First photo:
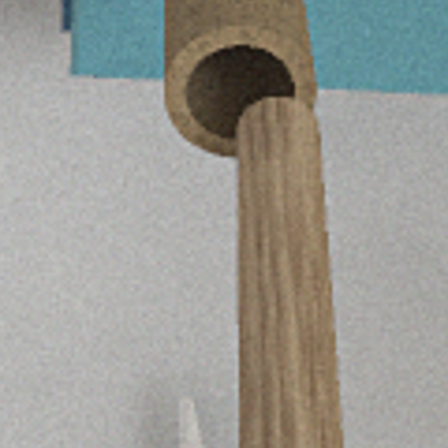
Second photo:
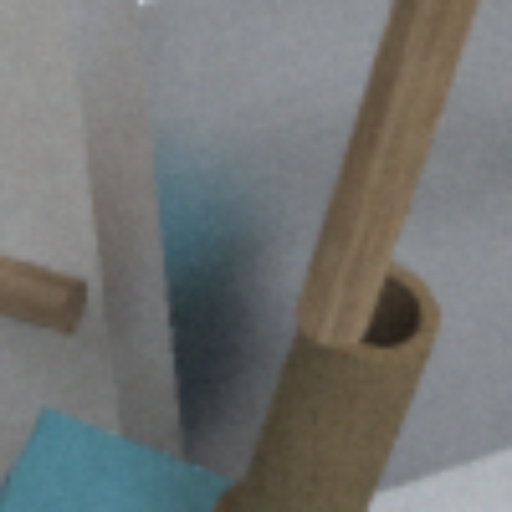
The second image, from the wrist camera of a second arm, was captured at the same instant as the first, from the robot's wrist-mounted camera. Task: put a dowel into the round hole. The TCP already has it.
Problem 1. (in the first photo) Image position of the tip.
[278, 132]

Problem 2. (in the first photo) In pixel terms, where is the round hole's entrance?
[240, 93]

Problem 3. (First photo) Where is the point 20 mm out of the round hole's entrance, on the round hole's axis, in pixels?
[250, 235]

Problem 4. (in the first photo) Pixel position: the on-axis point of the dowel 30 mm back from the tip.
[287, 371]

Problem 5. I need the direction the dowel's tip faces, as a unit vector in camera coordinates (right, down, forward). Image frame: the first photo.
[0.04, -0.47, 0.88]

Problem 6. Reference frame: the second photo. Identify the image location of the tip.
[331, 319]

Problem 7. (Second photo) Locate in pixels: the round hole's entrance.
[375, 308]

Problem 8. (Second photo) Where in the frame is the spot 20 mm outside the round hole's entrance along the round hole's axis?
[427, 168]

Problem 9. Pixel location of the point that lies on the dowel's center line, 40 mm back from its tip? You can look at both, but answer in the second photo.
[433, 9]

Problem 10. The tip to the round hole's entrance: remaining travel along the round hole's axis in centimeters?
0.03 cm

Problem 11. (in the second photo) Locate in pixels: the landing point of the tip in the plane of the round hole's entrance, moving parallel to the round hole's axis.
[330, 321]

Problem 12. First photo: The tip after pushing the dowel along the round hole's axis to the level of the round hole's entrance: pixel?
[278, 130]

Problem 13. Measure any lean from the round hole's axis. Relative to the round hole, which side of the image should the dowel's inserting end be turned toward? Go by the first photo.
Left

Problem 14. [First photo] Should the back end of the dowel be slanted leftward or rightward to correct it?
It should be slanted rightward.

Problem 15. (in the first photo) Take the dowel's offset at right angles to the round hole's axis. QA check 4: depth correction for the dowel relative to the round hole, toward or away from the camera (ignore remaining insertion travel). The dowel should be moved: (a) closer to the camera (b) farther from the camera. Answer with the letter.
a

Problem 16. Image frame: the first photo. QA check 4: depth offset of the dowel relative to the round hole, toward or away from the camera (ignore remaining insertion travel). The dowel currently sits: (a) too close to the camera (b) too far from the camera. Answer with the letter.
b

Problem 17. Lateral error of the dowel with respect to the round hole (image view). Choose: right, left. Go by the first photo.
Right

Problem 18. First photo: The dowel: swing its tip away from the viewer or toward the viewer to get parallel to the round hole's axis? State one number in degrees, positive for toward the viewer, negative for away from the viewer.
-1
